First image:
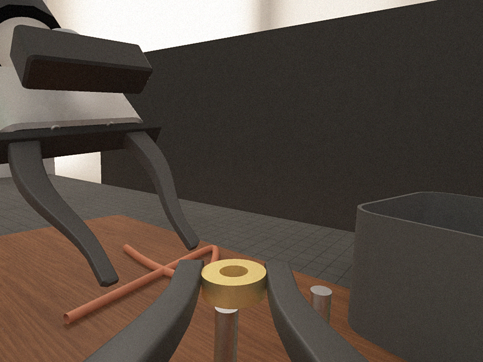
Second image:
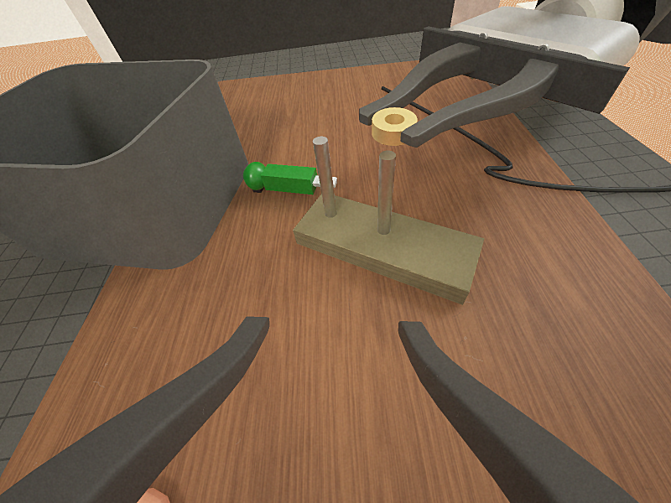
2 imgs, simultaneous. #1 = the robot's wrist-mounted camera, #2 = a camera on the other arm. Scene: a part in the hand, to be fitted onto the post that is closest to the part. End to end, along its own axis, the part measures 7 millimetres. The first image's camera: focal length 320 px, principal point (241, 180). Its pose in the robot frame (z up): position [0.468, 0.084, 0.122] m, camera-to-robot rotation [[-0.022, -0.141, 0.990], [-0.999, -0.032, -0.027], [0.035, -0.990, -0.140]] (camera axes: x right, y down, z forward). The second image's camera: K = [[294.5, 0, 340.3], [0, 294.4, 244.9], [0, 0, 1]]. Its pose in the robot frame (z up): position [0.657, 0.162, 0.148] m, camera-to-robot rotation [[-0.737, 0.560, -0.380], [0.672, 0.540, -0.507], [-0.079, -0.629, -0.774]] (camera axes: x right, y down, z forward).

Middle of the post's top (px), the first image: (226, 306)
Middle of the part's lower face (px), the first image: (233, 293)
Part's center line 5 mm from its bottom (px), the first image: (233, 277)
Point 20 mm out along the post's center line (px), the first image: (228, 247)
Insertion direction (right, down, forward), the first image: [-0.04, 0.99, 0.14]
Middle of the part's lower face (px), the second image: (393, 133)
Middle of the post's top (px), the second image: (387, 155)
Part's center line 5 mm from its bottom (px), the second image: (394, 123)
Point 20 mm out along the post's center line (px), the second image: (389, 113)
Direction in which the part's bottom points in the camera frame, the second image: [0.06, 0.60, 0.80]
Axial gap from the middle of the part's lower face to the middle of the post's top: 7.7 mm
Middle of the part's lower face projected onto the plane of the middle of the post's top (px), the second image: (392, 148)
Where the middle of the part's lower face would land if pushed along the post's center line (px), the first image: (233, 316)

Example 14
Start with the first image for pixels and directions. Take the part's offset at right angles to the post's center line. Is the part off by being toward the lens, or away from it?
Toward the lens, 5.6 mm.

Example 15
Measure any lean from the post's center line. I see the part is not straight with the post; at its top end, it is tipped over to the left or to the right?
It is tipped to the left.

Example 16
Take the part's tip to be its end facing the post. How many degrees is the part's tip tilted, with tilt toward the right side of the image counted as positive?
2°

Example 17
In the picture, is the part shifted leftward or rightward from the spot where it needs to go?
It's shifted rightward.

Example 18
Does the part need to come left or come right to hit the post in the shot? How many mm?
Left, 2.1 mm

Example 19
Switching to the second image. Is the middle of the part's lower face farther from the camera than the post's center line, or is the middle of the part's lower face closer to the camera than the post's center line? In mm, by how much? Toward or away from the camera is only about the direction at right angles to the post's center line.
Farther, 5.6 mm
